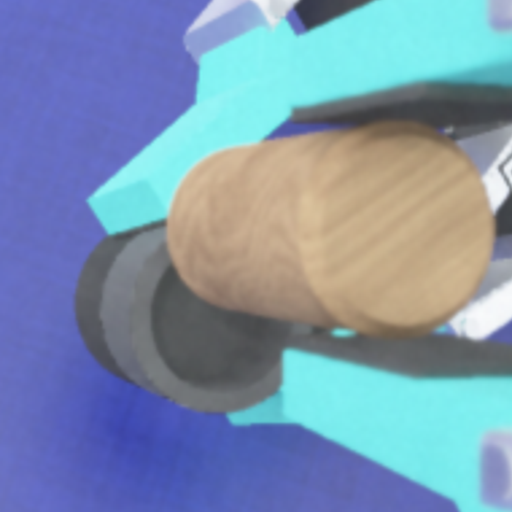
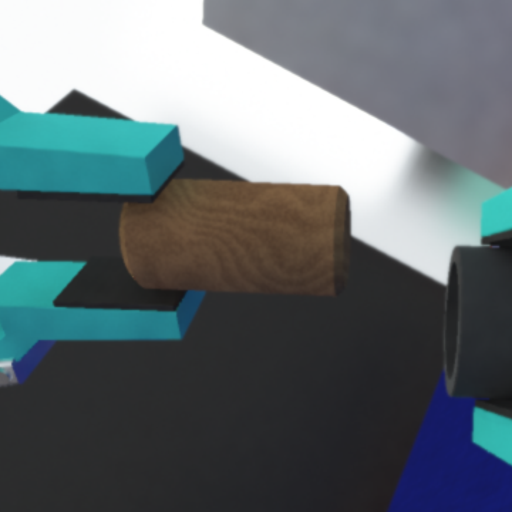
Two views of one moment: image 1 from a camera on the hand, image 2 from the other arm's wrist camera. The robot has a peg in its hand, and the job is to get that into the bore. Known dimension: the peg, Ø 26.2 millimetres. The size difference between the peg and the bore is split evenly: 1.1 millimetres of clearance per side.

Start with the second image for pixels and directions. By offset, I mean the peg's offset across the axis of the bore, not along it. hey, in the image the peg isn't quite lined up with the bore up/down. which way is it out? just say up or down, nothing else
up
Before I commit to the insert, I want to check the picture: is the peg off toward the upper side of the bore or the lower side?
It's off toward the upper side in the picture.
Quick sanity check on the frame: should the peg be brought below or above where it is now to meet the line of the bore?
Below
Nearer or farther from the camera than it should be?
nearer
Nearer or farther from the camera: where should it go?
farther
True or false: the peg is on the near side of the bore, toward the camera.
True
